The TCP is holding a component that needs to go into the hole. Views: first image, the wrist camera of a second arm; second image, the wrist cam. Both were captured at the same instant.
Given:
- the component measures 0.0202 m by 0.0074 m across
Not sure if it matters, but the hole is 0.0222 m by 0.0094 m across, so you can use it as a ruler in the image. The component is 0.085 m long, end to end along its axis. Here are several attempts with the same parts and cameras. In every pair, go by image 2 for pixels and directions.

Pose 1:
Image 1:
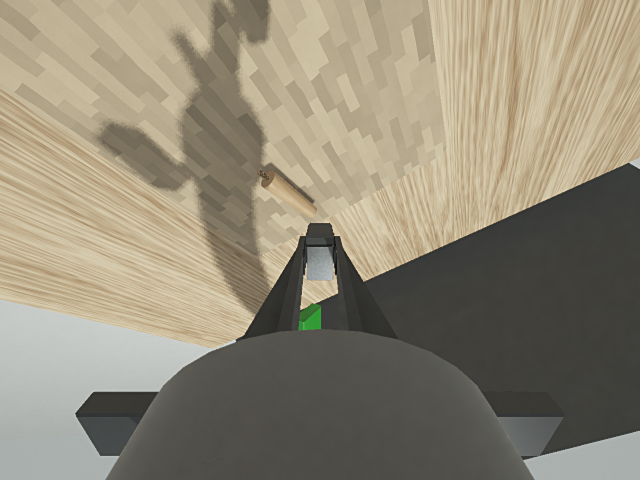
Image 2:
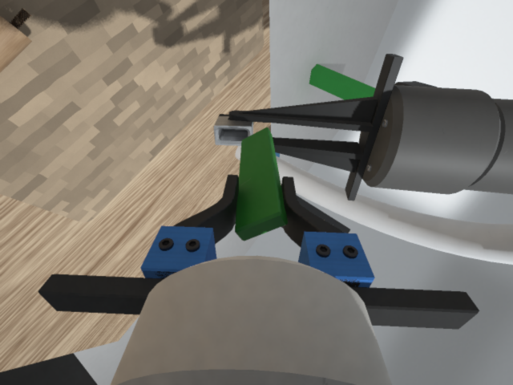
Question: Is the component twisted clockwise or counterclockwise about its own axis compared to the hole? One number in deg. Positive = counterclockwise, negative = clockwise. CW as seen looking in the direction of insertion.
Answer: 30

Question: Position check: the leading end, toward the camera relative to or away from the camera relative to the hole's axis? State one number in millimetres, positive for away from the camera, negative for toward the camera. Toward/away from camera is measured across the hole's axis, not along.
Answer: -10.2

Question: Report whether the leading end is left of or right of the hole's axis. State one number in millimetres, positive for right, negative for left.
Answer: 16.6
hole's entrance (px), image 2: (233, 136)

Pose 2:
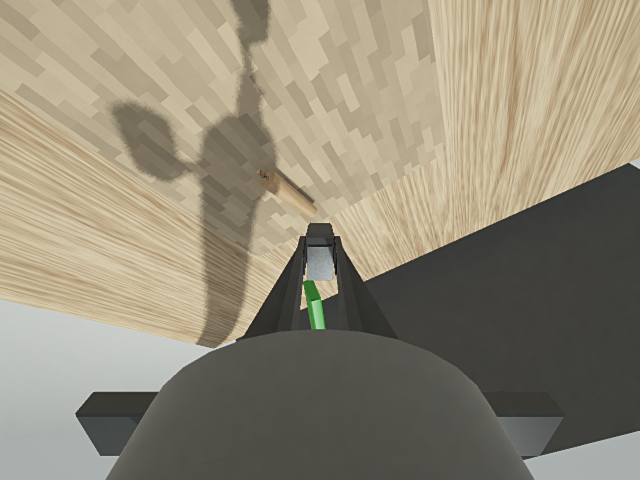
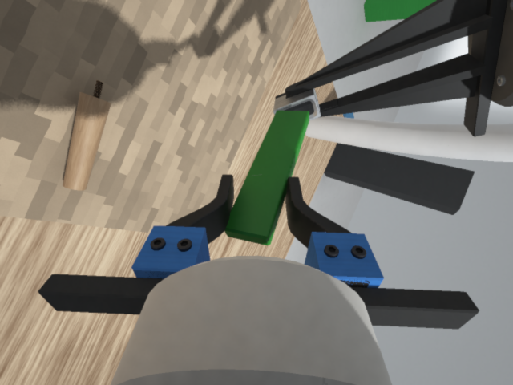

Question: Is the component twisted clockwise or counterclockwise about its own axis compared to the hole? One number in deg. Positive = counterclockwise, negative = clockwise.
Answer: -16

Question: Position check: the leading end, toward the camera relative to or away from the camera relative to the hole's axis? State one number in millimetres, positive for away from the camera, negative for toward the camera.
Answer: -5.1

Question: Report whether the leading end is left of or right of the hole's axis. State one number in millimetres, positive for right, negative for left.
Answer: -2.3
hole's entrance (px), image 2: (296, 113)

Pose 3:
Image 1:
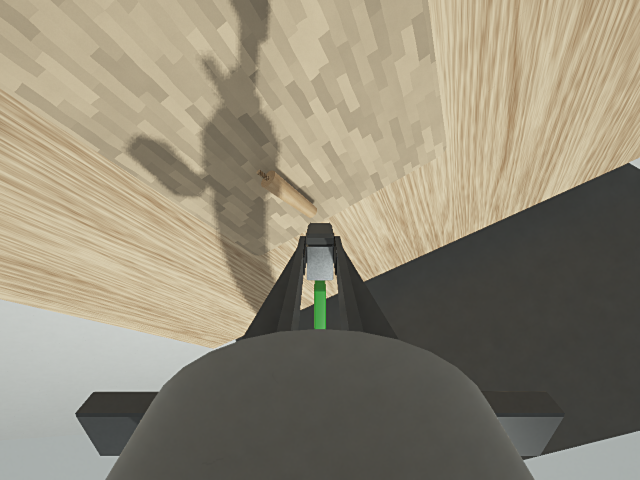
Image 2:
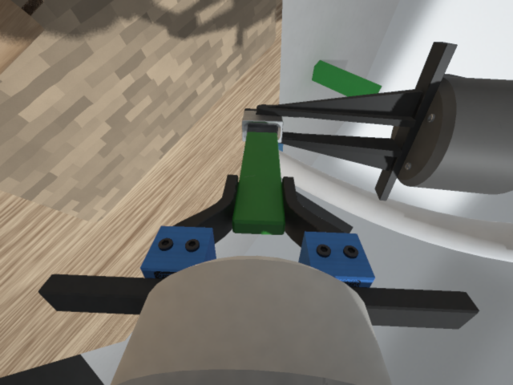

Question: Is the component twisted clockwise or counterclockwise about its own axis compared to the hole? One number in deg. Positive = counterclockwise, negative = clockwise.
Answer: 0

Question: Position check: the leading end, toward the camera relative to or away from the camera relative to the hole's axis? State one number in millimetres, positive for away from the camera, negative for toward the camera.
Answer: 0.0

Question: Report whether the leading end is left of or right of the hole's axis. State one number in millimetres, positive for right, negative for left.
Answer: 0.0
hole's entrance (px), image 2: (262, 132)

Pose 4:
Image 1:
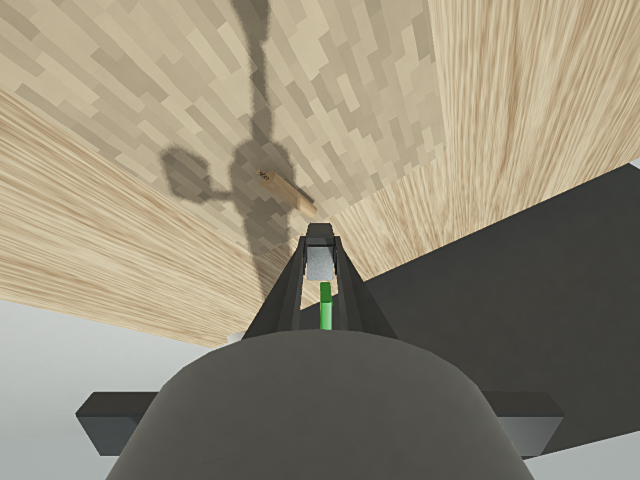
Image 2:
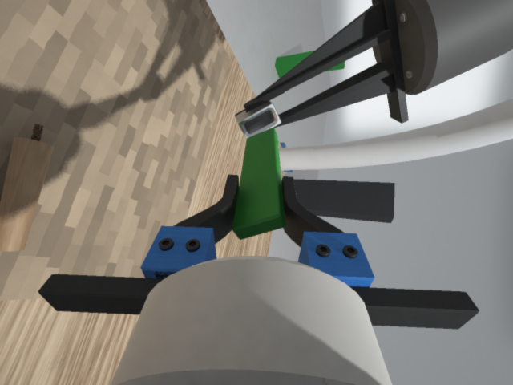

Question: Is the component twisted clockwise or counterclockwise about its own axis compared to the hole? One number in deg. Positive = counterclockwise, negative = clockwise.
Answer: -2

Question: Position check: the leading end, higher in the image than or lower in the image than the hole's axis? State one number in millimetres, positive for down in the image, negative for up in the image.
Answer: 5.1

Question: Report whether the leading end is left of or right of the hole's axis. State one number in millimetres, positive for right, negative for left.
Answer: -1.5
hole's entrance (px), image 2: (259, 123)
